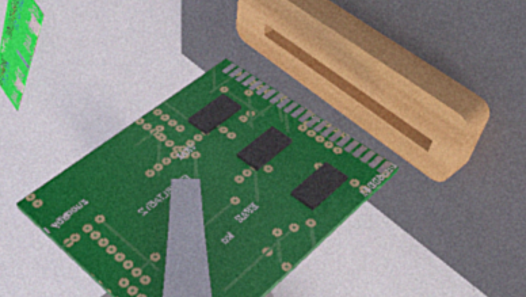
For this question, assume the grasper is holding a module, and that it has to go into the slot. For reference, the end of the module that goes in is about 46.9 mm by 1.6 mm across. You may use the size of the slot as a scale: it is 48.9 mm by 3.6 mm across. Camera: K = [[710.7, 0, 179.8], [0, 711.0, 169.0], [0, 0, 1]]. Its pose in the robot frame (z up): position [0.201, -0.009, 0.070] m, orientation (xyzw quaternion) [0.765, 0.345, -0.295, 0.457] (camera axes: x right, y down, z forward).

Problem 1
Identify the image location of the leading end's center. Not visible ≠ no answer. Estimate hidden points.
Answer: (306, 110)
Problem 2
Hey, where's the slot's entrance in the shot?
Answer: (341, 83)
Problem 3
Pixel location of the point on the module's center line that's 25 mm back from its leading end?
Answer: (227, 173)
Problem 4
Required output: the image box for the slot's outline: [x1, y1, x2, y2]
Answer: [263, 23, 432, 152]
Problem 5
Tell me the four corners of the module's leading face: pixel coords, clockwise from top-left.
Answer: (227, 58), (397, 165), (395, 170), (227, 63)
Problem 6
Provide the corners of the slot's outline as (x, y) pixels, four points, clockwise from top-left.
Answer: (265, 23), (432, 140), (428, 152), (263, 35)
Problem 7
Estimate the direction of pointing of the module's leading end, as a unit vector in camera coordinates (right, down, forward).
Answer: [0.71, -0.54, 0.45]
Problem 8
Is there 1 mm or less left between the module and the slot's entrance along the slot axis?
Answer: no
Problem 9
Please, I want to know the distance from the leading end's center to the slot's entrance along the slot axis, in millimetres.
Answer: 12.2
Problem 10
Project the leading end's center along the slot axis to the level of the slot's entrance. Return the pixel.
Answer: (344, 85)
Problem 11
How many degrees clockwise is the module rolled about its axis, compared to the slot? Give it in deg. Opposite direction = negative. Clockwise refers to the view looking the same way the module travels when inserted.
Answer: -1
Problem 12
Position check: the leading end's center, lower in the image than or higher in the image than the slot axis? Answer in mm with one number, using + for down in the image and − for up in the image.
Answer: 0.8
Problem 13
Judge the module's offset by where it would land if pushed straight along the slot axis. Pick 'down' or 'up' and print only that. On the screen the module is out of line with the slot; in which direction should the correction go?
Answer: up
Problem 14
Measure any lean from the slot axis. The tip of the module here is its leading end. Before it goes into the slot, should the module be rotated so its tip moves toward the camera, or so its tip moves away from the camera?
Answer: It should be rotated so its tip moves toward the camera.
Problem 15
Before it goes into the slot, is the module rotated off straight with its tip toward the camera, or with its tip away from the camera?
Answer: It's rotated with its tip away from the camera.
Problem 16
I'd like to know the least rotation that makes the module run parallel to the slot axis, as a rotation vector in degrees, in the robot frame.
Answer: [2, -4, 0]
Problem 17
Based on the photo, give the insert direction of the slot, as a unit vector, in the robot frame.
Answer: [0.00, 0.00, -1.00]
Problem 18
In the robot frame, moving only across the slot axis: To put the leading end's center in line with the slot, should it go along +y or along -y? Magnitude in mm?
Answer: 0.4 mm -y
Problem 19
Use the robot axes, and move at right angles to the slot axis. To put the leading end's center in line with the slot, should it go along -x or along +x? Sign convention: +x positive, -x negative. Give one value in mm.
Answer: -0.8
